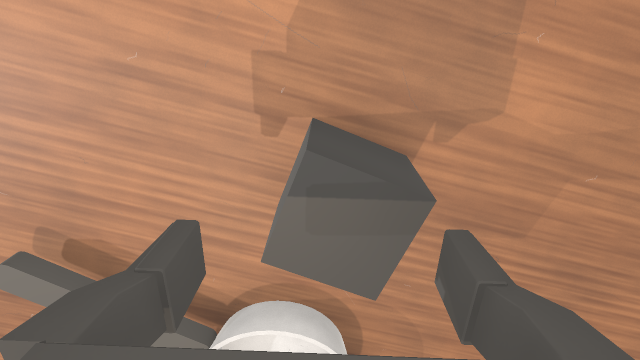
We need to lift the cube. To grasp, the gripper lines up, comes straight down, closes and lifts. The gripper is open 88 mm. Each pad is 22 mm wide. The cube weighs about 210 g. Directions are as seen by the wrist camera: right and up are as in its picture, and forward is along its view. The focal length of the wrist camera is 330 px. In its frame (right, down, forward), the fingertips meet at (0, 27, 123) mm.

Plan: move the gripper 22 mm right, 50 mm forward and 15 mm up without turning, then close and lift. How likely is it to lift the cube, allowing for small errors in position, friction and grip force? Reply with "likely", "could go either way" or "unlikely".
could go either way
